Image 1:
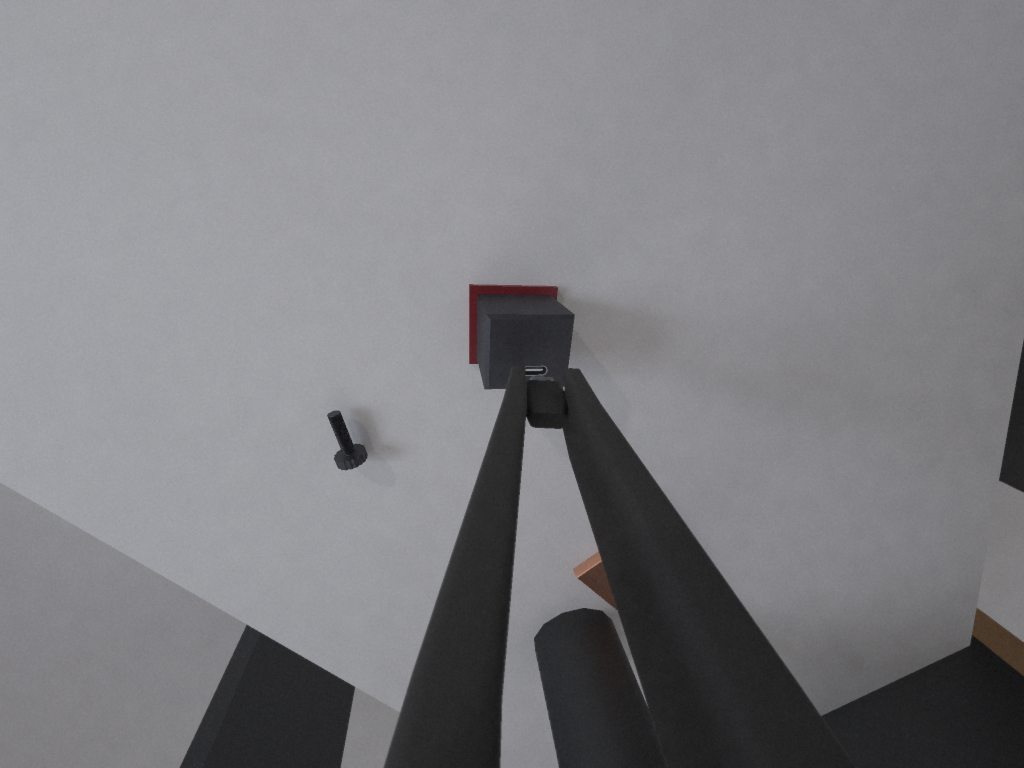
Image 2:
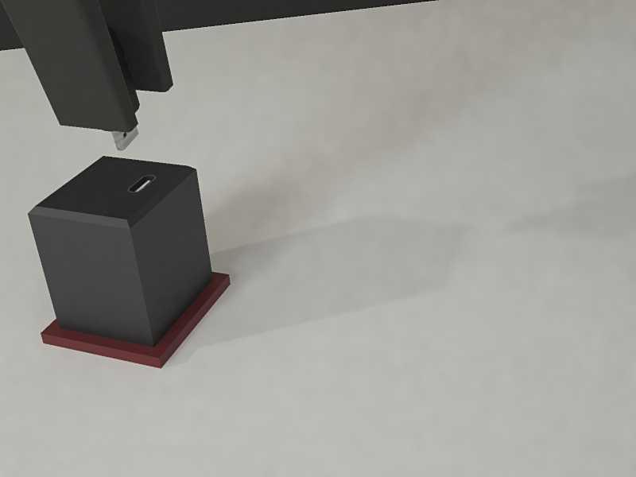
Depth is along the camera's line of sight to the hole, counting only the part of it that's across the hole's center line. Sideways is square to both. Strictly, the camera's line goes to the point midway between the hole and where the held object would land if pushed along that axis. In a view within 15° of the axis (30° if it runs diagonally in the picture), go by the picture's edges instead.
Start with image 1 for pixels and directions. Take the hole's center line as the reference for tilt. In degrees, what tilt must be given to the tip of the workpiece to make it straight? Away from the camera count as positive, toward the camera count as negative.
-5°

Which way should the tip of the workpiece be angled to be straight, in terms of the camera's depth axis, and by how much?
Toward the camera, 5°

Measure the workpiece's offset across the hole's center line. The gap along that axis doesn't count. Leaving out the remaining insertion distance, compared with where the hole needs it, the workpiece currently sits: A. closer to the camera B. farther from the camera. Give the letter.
A

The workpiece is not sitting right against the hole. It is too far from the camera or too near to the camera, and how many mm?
Too near to the camera, by 1.5 mm.

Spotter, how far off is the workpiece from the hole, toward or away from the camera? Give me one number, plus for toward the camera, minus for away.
+1.5 mm

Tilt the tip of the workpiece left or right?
Left
